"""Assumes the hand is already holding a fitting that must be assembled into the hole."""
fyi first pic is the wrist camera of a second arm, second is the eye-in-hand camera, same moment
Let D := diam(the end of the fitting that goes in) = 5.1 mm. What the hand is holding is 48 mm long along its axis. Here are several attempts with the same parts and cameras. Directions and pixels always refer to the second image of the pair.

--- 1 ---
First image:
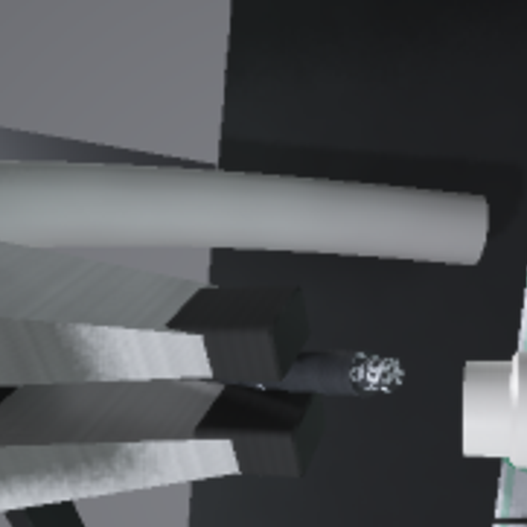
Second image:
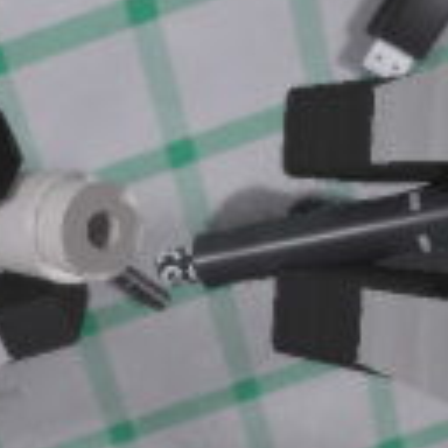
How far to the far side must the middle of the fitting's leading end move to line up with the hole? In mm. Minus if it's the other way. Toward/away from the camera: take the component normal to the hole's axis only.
-2.7

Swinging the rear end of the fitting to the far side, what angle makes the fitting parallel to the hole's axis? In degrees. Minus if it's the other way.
-28

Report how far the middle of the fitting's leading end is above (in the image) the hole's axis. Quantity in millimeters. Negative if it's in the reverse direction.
-4.1
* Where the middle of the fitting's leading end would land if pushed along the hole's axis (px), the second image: (114, 260)
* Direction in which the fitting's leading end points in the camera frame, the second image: [-0.84, 0.20, 0.50]
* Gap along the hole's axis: 11.2 mm

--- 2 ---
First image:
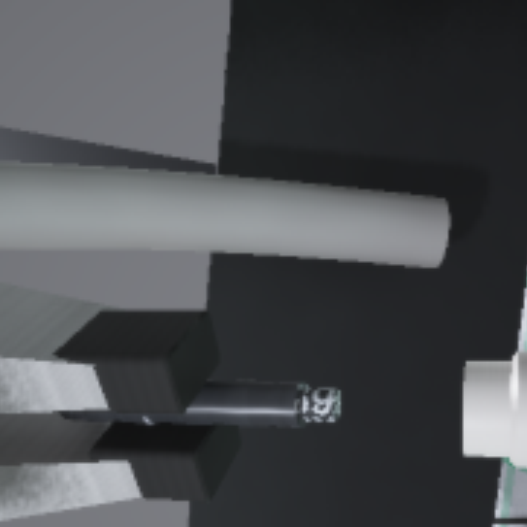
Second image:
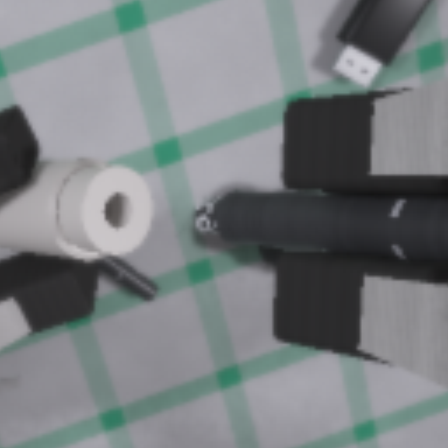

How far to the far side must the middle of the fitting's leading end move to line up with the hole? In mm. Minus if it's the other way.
0.0

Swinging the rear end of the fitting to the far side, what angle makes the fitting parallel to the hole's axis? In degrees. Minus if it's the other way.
0

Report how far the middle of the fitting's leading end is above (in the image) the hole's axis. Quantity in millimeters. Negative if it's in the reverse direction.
0.0
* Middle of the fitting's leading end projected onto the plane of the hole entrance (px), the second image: (118, 210)
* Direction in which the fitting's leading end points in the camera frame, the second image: [-0.53, -0.06, 0.85]
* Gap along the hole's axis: 20.2 mm

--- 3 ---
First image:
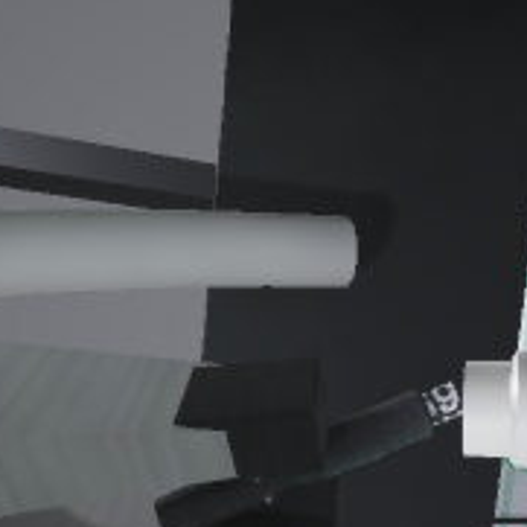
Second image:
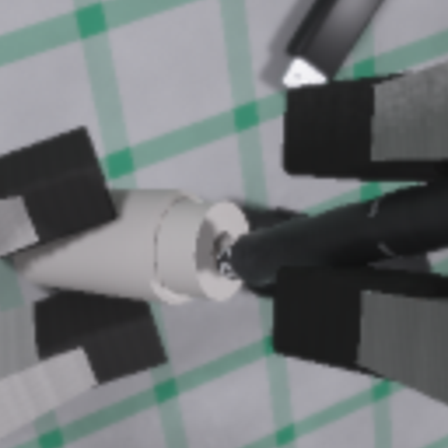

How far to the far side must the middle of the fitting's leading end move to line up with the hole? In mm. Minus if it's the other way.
-0.3

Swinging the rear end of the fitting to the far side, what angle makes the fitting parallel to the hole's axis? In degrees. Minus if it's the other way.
+25

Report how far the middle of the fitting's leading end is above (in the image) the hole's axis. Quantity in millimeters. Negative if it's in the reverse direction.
-1.7
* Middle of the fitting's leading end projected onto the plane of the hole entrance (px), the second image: (224, 263)
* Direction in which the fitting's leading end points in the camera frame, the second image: [-0.34, 0.17, 0.93]
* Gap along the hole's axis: 1.2 mm

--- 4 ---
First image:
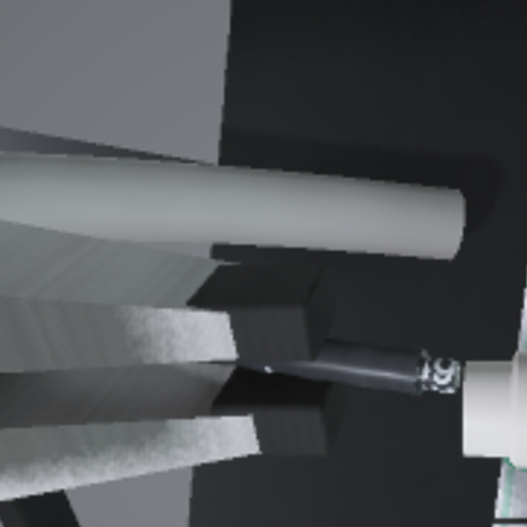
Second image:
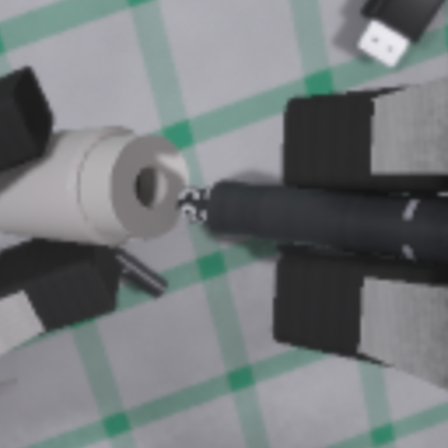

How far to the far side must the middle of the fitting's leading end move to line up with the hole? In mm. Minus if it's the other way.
-5.5

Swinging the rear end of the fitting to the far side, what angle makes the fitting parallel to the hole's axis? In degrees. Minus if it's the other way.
-9

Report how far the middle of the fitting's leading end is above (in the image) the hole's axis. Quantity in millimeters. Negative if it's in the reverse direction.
-2.2
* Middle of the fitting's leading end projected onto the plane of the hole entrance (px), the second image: (179, 203)
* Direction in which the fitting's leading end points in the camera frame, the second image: [-0.66, -0.11, 0.74]
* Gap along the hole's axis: 1.7 mm

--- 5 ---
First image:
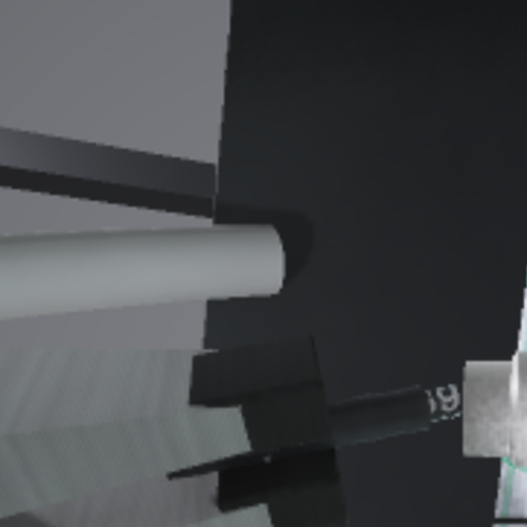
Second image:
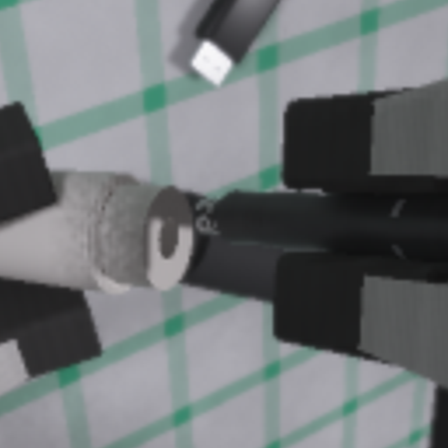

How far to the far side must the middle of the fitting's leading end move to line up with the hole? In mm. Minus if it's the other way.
-6.9

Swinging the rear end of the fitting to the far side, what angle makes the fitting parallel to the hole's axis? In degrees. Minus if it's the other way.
+20

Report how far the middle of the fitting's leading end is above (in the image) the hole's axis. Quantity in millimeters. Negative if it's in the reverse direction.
+3.6
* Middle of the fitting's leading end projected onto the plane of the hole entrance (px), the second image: (193, 214)
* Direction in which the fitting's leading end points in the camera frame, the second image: [-0.53, -0.06, 0.85]
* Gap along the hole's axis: 2.0 mm

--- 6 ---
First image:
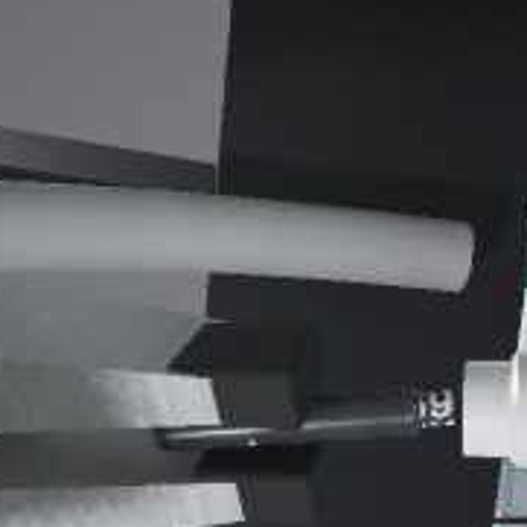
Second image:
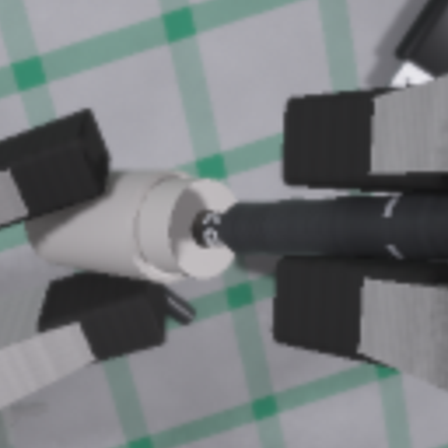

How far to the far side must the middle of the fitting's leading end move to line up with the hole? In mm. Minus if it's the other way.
0.0

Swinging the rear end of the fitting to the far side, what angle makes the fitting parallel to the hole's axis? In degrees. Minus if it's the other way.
+5

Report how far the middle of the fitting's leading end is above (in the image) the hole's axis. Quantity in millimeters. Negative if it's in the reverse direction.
0.0
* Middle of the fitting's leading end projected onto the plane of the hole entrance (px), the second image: (206, 228)
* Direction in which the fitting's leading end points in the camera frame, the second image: [-0.46, 0.01, 0.89]
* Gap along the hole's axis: 1.8 mm
